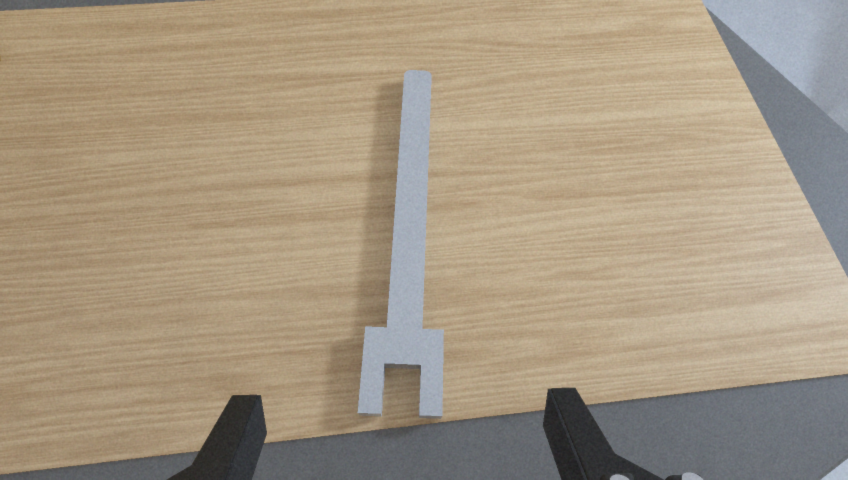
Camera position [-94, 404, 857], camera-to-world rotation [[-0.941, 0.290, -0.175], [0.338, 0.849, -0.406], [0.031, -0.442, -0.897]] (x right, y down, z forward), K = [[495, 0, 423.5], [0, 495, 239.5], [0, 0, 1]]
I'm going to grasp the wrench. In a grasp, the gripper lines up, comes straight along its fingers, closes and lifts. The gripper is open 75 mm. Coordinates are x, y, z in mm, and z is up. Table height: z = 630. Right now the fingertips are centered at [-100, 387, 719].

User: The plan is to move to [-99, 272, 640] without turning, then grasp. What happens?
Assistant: A finger hits the wrench on the way in.

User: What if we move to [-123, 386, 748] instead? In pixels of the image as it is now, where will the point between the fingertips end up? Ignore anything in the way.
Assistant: [505, 350]

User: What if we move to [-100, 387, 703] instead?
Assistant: [406, 417]

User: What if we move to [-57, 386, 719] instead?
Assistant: [246, 465]

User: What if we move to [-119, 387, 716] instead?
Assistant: [471, 387]

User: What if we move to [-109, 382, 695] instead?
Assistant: [429, 393]

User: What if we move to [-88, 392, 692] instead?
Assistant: [375, 452]

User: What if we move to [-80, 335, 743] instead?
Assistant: [267, 227]

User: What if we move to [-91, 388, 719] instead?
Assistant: [376, 426]
